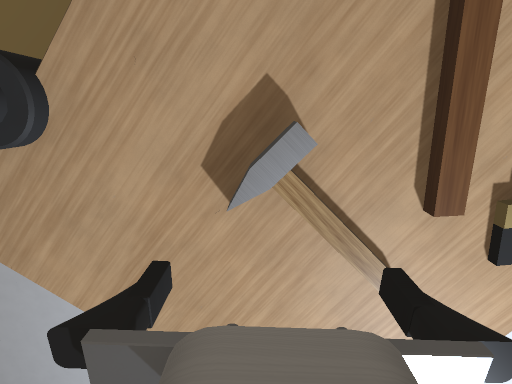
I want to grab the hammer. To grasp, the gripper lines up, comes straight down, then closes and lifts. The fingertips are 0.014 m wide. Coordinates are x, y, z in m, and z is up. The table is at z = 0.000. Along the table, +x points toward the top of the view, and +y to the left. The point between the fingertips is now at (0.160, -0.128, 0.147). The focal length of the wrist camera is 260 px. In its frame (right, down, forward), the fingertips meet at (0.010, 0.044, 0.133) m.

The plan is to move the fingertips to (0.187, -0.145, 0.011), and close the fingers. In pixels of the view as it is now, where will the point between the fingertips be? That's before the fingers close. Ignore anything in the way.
(285, 170)

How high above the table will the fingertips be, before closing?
0.011 m

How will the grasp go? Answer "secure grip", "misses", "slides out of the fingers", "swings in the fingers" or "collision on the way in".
secure grip

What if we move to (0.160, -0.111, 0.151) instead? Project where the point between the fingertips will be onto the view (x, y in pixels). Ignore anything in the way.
(242, 282)

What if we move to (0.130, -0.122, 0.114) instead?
(262, 287)

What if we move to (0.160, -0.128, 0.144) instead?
(275, 274)

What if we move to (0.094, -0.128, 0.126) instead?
(271, 345)
